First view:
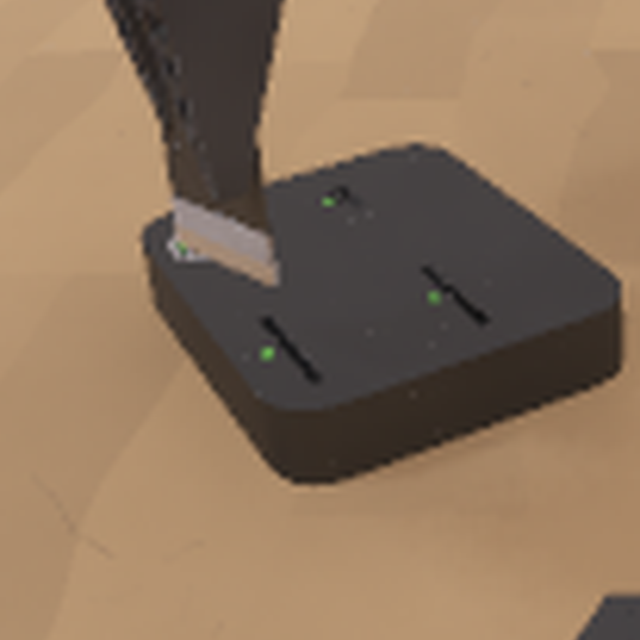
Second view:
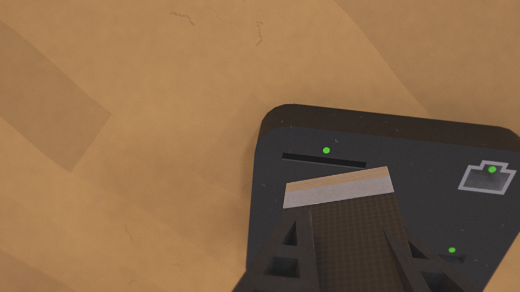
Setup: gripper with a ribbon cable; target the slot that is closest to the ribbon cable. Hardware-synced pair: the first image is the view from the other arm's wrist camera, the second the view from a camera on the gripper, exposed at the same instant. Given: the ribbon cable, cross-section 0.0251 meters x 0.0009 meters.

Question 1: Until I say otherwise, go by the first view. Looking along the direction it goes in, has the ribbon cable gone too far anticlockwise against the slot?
Yes

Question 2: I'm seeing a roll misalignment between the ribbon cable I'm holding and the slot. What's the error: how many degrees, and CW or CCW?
22° CCW

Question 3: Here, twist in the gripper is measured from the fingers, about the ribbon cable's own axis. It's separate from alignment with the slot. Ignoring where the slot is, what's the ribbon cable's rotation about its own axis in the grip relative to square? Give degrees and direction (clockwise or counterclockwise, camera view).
22° counterclockwise

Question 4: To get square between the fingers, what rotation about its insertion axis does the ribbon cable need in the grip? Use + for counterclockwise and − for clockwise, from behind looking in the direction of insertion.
-22°

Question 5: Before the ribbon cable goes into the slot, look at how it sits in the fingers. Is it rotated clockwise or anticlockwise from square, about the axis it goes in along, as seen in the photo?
It's rotated anticlockwise from square.

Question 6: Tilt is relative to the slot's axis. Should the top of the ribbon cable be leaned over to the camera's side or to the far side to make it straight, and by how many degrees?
To the far side, 3 degrees.

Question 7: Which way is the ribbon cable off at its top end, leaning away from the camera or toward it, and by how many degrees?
Toward the camera, 3°

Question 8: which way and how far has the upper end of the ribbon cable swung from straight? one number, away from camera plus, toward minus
-3°

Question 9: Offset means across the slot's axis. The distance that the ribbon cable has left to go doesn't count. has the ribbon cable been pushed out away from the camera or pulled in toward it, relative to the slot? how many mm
pulled in toward the camera, 3 mm

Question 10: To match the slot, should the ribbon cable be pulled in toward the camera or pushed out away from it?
Pushed out

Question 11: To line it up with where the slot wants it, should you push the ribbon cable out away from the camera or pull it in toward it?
Push out

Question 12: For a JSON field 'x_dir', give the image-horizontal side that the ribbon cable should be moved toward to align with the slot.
right

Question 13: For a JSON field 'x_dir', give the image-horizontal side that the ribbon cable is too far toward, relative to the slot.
left

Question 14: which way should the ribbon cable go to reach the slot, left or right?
right
